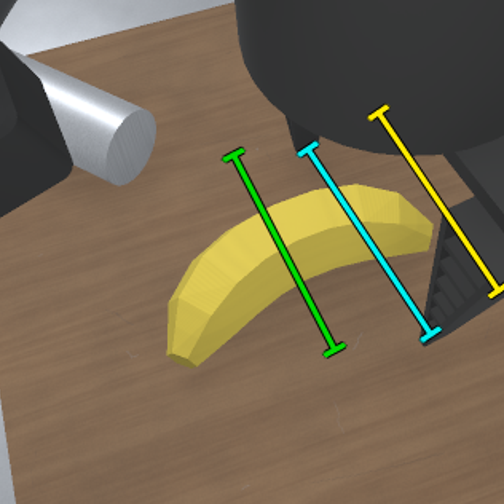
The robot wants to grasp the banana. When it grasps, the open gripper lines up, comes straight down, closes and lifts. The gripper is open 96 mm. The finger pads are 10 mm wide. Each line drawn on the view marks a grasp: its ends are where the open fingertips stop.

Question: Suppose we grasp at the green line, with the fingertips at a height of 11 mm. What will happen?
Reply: It's held firmly, and lifts cleanly.
